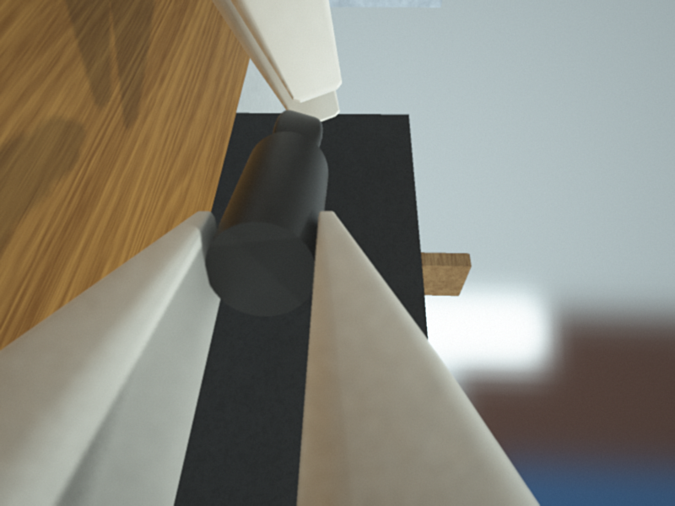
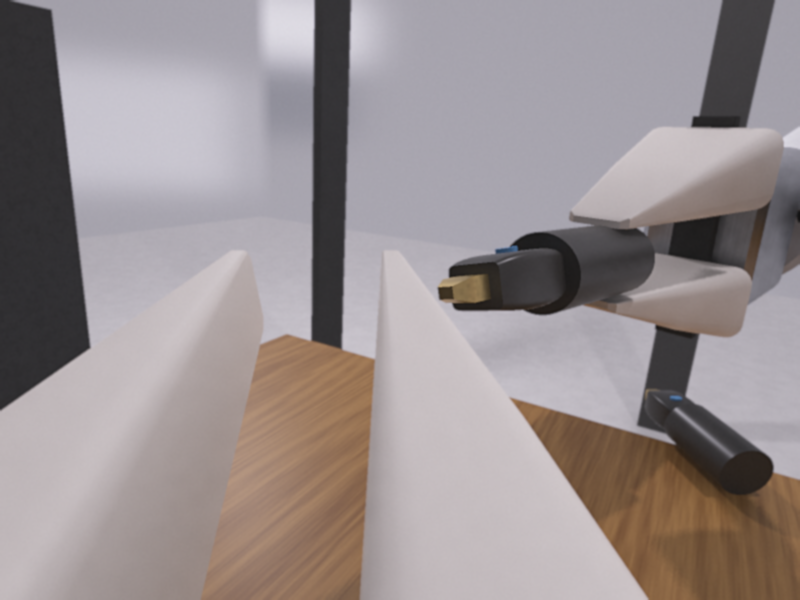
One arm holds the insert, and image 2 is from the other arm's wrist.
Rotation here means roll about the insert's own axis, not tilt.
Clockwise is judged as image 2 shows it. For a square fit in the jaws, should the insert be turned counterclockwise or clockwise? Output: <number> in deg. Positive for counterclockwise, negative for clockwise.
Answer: -16
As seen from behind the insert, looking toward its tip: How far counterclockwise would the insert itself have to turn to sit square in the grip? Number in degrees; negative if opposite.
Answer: 16
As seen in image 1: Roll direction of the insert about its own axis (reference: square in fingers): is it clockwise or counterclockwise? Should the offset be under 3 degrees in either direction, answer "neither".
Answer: clockwise
